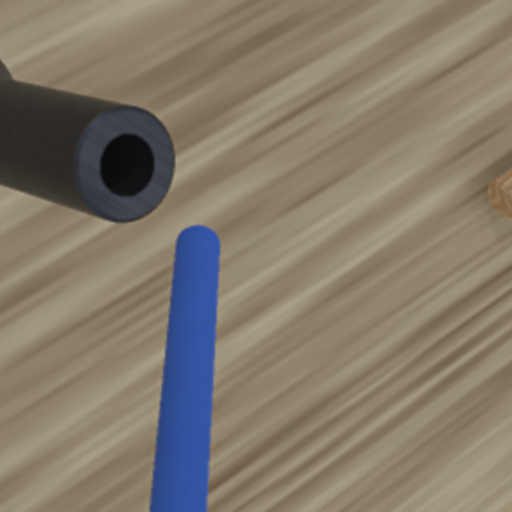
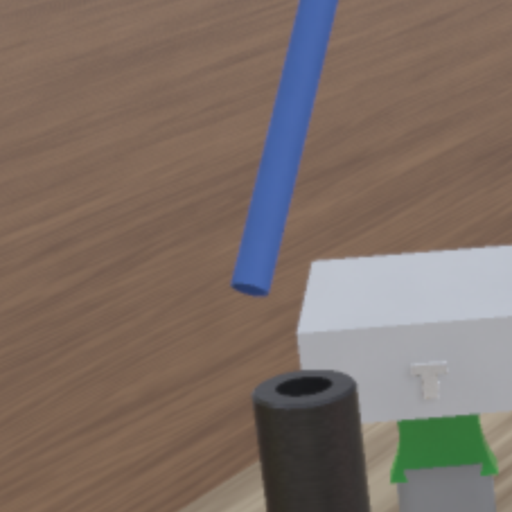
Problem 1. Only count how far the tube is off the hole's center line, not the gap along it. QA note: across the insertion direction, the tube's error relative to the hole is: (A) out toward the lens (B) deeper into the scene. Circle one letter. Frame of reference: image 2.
B

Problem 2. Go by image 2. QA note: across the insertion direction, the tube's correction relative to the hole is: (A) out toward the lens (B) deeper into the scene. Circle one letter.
A

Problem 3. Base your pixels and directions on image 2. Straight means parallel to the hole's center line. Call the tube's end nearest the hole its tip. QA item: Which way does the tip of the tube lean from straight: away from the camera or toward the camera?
The tip leans 34° toward the camera.

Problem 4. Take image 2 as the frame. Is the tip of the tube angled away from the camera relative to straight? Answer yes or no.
no

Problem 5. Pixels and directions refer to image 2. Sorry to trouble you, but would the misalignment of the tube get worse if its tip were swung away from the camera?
No

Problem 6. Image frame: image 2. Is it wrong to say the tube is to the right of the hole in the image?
Yes

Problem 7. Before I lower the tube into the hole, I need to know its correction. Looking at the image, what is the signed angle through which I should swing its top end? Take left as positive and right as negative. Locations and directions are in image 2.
19°

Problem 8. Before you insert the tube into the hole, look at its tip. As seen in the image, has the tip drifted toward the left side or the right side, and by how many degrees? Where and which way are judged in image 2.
The left side, 19 degrees

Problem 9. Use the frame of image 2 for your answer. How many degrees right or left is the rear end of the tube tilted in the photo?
19° right.
